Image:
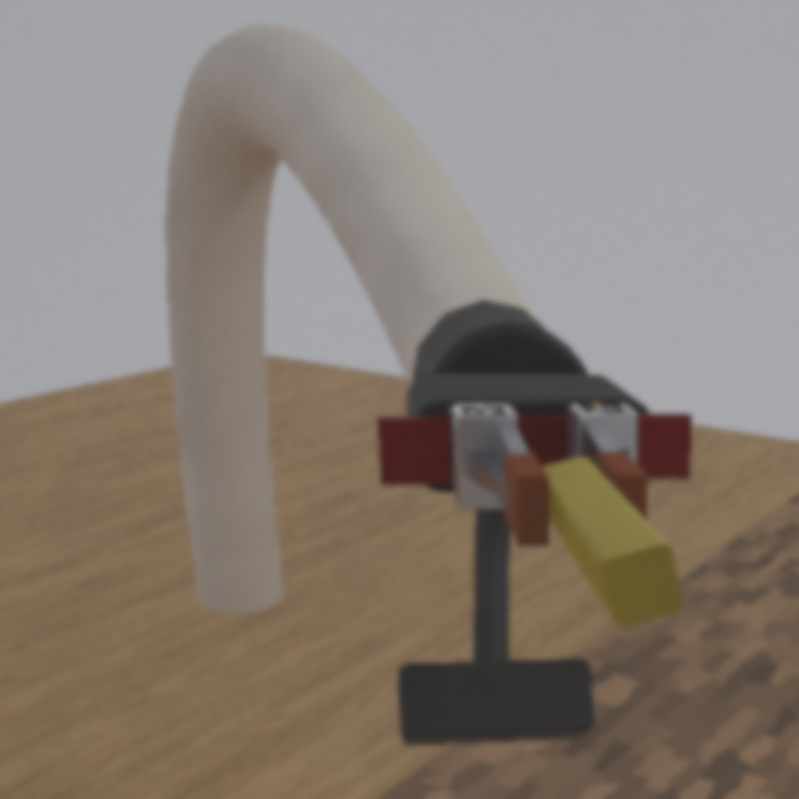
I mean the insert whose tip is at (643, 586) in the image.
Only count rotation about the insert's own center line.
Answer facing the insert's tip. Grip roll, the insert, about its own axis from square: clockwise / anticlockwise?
anticlockwise

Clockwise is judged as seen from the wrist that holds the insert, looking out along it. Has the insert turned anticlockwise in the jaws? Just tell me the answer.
no

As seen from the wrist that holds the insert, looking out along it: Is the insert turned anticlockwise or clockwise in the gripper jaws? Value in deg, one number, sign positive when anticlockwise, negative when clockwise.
-14

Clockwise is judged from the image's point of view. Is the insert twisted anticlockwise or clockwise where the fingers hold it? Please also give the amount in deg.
anticlockwise, 14°
